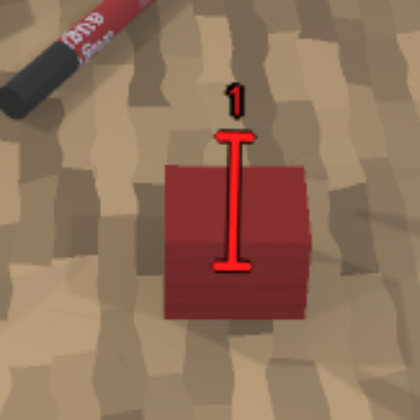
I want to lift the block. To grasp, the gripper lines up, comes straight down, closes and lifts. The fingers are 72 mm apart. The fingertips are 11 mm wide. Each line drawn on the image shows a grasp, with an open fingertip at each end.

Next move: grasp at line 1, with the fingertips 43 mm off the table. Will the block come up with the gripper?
No
